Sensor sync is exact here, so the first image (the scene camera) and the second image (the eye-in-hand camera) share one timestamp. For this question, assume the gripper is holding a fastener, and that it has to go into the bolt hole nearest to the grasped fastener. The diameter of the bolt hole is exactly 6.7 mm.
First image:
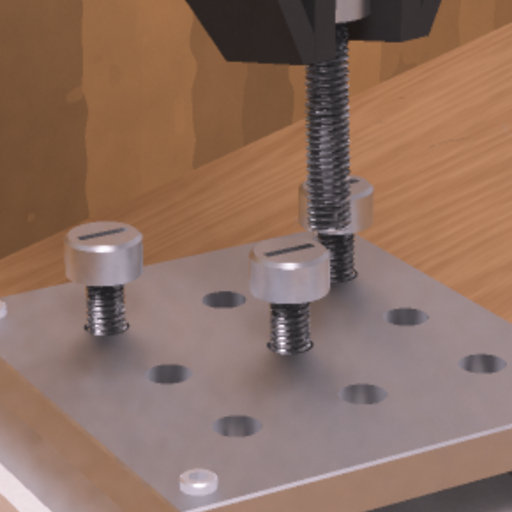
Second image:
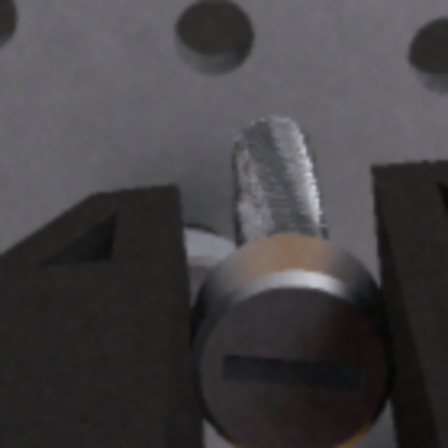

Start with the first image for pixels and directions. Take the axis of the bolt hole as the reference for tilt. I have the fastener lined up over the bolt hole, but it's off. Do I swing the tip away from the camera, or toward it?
Away from the camera.
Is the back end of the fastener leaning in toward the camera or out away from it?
away
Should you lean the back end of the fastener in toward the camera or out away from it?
toward
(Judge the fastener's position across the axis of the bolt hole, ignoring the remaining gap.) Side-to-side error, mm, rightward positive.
-5 mm
